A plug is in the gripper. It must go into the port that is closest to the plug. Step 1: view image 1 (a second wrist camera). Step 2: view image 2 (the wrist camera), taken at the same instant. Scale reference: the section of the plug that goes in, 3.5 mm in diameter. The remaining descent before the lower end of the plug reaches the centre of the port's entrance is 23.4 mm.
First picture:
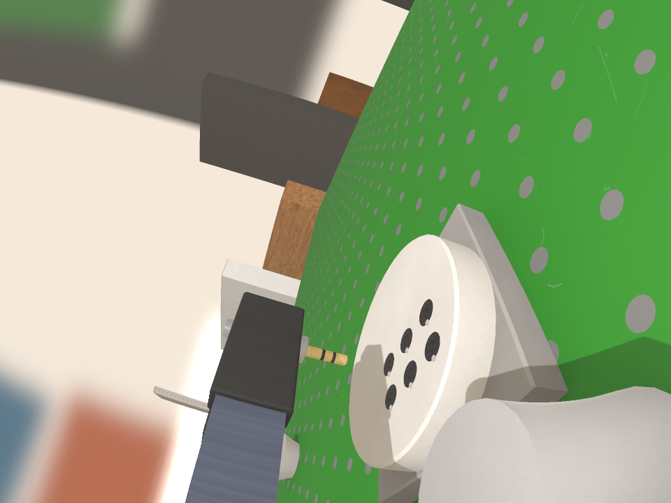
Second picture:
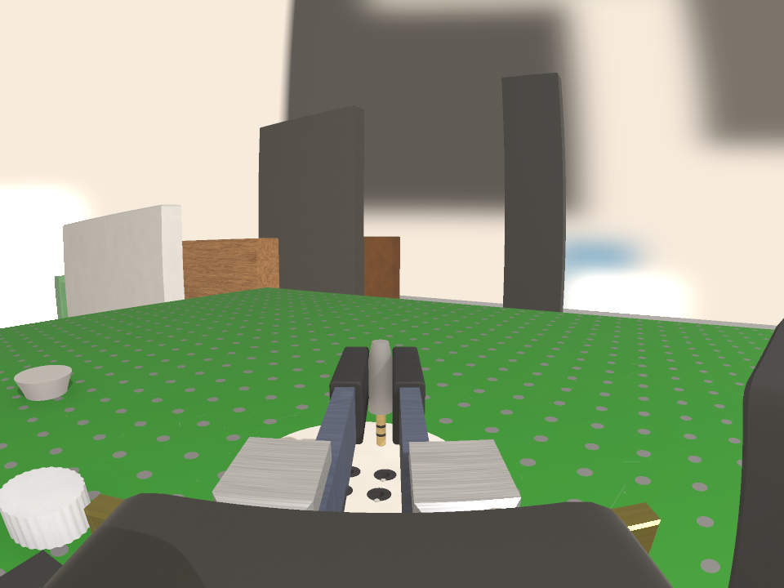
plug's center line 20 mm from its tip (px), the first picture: [286, 345]
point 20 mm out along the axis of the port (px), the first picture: [355, 361]
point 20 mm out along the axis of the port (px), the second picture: [378, 450]
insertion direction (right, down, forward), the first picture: [0.94, 0.29, 0.15]
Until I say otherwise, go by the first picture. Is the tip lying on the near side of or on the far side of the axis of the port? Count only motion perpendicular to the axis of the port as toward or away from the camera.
near side
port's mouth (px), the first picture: [410, 373]
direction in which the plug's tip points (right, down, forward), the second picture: [0.00, 0.99, 0.13]
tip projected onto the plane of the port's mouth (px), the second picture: [381, 496]
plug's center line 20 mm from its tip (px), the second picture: [380, 394]
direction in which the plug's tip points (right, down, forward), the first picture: [0.94, 0.29, 0.15]
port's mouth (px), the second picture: [379, 494]
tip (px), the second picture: [381, 444]
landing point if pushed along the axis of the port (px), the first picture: [412, 375]
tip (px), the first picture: [346, 360]
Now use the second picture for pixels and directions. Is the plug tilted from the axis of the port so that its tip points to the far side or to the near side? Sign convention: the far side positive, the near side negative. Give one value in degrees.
0
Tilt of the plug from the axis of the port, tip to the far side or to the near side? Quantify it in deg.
0 degrees
